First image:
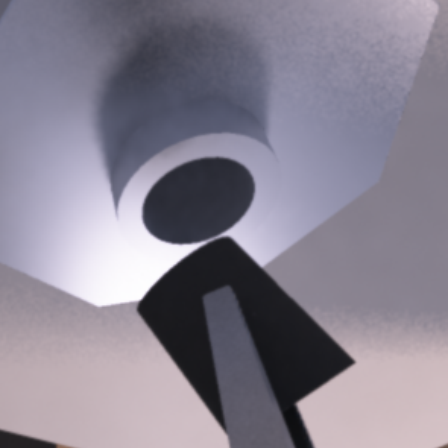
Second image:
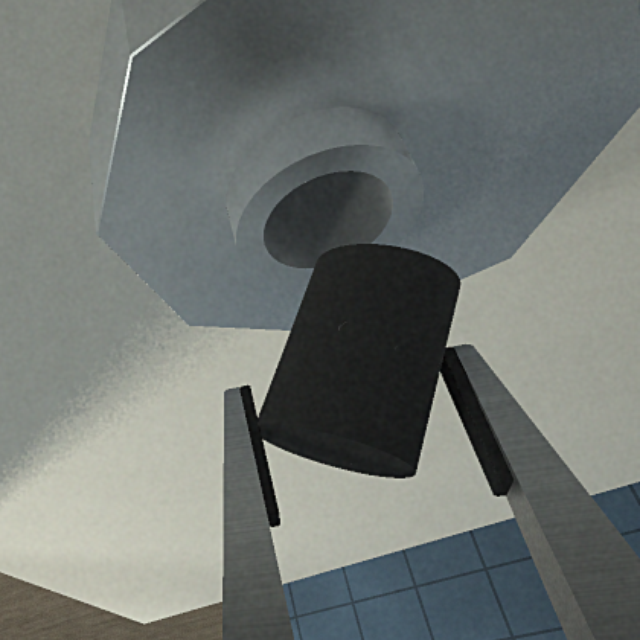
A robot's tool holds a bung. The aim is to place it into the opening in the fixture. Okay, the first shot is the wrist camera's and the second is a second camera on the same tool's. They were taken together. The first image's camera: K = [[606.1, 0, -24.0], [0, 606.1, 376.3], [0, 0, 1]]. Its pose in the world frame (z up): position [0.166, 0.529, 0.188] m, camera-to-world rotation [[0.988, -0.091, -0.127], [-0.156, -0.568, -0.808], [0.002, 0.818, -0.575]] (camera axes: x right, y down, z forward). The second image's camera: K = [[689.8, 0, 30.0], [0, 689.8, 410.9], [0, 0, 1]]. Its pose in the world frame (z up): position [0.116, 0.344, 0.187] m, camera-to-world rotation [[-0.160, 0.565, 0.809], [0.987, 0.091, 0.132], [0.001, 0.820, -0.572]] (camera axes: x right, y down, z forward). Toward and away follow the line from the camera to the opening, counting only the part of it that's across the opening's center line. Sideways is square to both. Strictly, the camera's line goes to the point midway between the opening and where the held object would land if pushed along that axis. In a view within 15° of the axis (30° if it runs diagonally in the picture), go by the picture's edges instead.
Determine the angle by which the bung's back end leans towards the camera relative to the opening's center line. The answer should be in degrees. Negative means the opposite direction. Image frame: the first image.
-26
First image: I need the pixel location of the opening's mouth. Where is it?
[197, 204]
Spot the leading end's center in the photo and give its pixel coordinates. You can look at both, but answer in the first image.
[183, 276]
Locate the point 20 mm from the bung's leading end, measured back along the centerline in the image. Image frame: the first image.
[242, 346]
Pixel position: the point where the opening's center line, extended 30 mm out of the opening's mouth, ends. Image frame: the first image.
[226, 294]
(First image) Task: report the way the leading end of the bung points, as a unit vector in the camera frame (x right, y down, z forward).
[-0.52, -0.79, 0.32]
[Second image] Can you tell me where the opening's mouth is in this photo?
[326, 223]
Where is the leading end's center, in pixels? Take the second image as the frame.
[384, 276]
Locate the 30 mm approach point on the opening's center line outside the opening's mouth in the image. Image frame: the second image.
[364, 325]
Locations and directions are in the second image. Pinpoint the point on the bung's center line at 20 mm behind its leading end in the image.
[354, 373]
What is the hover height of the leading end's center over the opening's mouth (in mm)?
24.6
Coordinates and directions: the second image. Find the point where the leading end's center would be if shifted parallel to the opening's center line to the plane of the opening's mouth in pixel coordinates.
[350, 193]
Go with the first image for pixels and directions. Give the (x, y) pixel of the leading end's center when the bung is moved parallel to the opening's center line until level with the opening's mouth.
[164, 205]
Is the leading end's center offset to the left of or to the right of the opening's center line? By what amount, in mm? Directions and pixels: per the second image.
6.3 mm right
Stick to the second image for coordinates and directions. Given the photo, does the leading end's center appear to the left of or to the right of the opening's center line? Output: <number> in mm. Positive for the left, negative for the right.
-6.3
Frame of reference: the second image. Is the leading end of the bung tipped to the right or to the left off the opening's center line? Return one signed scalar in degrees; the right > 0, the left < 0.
32
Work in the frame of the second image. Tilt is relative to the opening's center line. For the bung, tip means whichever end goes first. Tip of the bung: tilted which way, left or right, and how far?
32° to the right
